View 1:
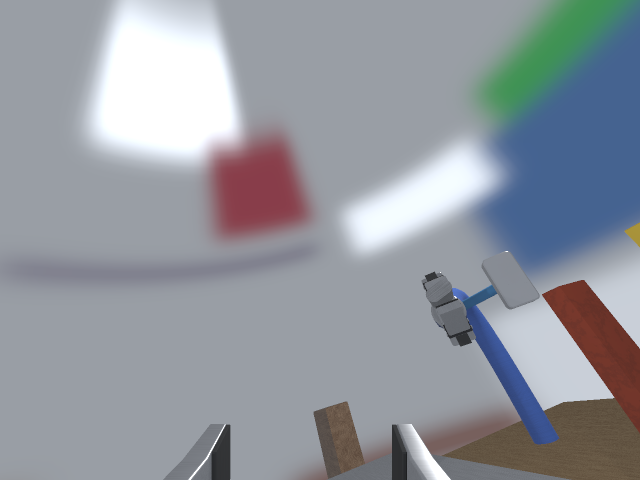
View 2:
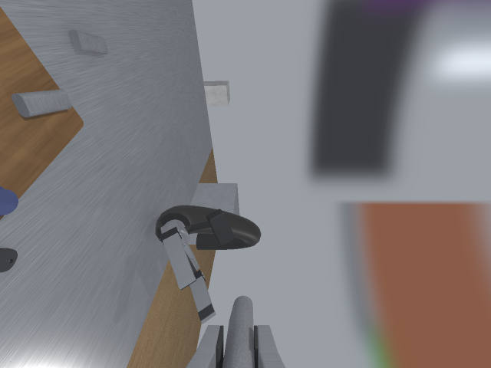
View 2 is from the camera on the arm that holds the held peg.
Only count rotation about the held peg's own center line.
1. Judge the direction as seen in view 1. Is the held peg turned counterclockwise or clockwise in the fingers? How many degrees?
14.8 degrees counterclockwise
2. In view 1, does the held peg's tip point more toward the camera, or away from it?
Toward
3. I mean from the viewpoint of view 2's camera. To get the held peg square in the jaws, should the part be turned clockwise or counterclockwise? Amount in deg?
14.8 degrees counterclockwise
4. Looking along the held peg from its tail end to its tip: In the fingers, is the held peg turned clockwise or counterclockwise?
Clockwise
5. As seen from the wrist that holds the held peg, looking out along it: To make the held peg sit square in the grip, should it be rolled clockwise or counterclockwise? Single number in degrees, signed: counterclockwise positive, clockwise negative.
14.8
